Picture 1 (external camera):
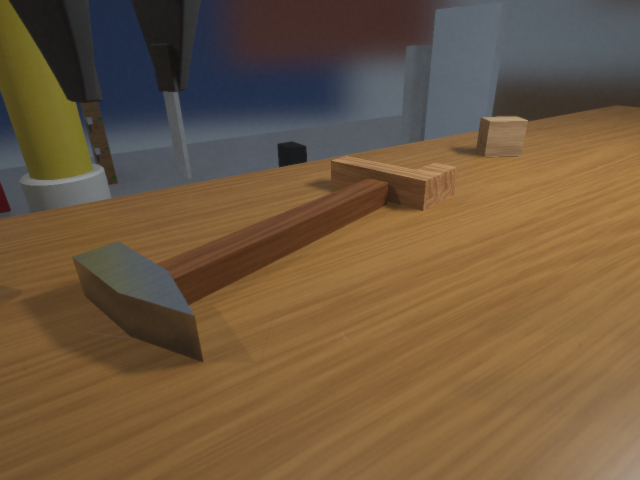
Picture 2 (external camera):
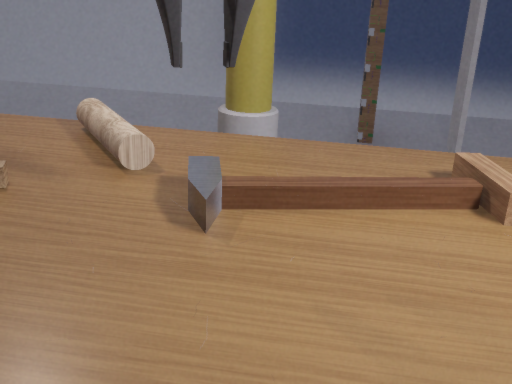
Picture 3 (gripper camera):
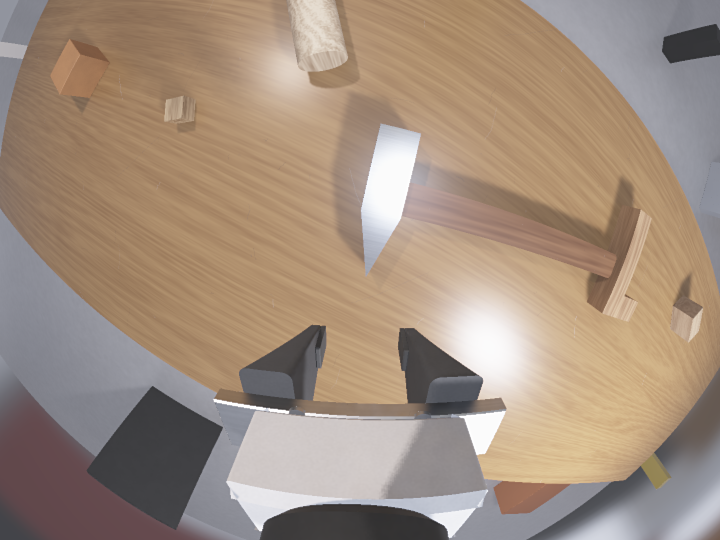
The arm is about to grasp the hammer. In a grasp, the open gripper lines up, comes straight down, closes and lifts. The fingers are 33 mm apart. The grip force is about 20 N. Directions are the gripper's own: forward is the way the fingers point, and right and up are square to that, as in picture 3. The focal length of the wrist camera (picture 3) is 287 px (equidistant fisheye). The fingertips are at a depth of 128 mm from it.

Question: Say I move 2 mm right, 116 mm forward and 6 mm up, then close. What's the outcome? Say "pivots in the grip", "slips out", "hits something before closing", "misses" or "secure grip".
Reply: pivots in the grip
